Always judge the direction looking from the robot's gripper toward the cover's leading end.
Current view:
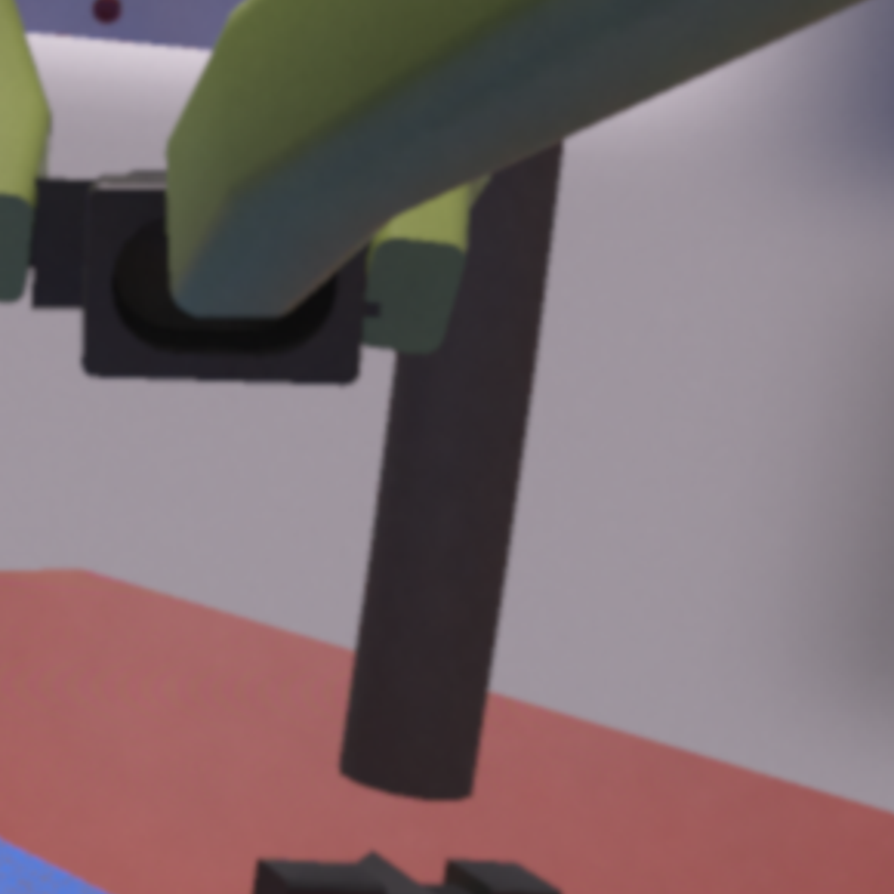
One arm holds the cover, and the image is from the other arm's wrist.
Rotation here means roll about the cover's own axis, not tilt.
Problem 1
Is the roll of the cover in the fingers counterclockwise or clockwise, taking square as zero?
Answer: Clockwise
